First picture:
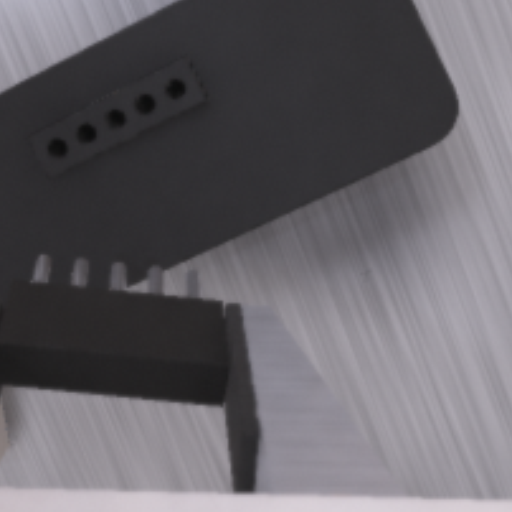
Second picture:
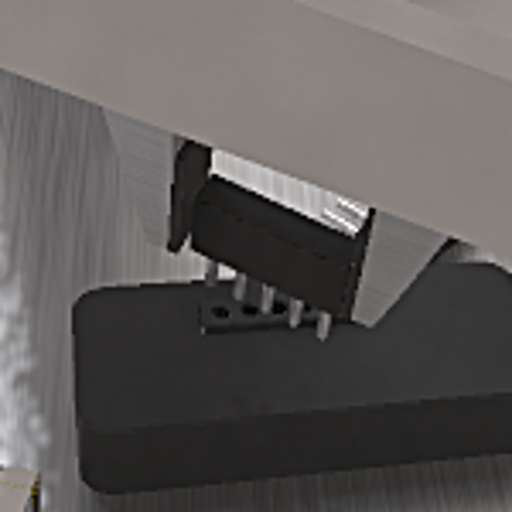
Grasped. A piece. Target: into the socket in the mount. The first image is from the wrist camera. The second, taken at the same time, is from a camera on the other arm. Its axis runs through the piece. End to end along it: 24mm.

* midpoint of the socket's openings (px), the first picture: [115, 119]
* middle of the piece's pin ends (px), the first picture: [118, 268]
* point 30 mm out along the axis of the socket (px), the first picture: [73, 152]
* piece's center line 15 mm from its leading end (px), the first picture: [114, 330]
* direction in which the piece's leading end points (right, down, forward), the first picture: [0.01, -0.36, 0.93]
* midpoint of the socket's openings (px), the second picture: [278, 307]
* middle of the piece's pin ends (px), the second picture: [266, 307]
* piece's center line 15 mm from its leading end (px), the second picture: [274, 254]
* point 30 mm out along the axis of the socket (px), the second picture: [288, 173]
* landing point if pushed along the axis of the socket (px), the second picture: [260, 379]
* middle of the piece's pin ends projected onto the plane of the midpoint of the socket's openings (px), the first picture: [136, 238]

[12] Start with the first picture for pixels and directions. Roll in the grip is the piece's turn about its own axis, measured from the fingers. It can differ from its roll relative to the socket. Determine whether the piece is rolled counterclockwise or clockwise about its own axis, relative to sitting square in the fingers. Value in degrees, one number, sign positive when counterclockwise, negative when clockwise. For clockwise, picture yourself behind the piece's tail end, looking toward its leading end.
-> -5.0

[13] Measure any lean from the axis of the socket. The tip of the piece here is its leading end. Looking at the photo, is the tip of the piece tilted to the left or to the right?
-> To the left.

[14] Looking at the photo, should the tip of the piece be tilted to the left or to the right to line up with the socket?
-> To the right.

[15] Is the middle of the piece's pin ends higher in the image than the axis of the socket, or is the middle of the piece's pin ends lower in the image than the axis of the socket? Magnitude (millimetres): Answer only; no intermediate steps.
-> lower, 18 mm

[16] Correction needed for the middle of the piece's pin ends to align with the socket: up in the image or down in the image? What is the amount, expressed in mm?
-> up, 18 mm

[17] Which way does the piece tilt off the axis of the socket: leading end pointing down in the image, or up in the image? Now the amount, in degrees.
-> up, 13.1°

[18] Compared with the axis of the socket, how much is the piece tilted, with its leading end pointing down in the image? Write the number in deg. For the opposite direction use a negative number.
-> -13.1

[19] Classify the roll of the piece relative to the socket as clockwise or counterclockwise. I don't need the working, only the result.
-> clockwise

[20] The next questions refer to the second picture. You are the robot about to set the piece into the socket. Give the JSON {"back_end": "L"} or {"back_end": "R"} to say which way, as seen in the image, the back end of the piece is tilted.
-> {"back_end": "R"}

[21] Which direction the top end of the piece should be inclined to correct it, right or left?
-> It should be inclined to the left.
